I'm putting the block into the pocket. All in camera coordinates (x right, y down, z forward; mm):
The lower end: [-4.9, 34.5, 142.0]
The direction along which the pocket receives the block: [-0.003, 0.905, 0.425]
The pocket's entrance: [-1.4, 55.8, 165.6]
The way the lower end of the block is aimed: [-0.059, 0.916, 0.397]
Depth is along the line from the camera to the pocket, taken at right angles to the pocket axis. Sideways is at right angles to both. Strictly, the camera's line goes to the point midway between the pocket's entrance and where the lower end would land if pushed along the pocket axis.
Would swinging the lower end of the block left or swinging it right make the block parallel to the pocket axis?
right
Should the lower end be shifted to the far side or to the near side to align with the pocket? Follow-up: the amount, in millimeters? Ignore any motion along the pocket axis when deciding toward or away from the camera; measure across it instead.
12.2 mm to the far side
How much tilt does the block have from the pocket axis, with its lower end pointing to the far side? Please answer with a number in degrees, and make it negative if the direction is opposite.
-2
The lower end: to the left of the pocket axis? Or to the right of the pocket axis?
left
